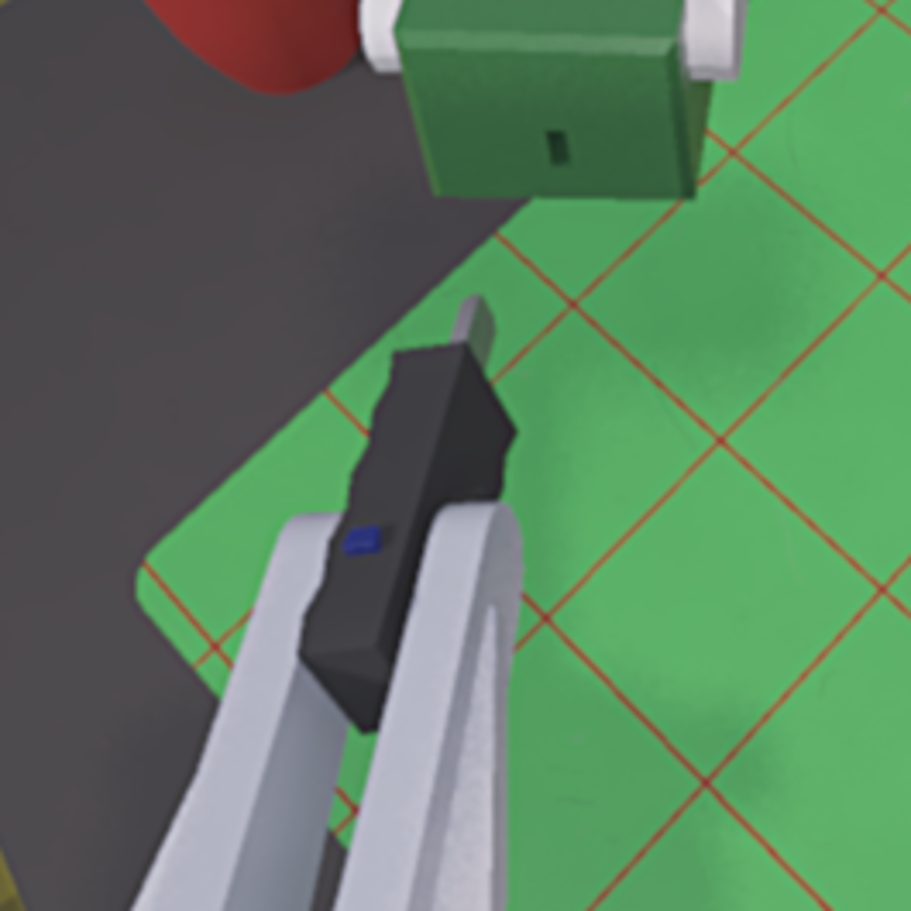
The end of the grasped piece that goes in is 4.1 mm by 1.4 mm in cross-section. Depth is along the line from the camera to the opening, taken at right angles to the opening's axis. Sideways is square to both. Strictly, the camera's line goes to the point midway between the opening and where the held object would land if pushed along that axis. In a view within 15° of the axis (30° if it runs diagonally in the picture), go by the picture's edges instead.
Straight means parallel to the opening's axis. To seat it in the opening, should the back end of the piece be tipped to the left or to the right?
right

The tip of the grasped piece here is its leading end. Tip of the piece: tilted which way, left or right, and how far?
2° to the right

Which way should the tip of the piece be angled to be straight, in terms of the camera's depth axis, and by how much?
Toward the camera, 3°

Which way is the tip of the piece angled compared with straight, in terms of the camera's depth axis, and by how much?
Away from the camera, 3°

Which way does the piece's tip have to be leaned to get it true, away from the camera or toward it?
Toward

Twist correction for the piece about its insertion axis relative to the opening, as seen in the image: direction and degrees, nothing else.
clockwise 13°

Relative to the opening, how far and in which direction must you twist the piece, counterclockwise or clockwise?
Twist it 13° clockwise.

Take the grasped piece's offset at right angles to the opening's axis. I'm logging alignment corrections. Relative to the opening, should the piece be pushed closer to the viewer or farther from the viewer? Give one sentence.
It should be pushed closer to the viewer.

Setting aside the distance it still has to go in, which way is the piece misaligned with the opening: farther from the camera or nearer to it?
Farther

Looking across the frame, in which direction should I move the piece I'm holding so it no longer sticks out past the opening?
To the right.

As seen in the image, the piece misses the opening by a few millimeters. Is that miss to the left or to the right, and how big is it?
To the left, 2.9 mm

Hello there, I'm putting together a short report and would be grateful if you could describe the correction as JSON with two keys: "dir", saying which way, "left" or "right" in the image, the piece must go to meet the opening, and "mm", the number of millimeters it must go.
{"dir": "right", "mm": 2.9}
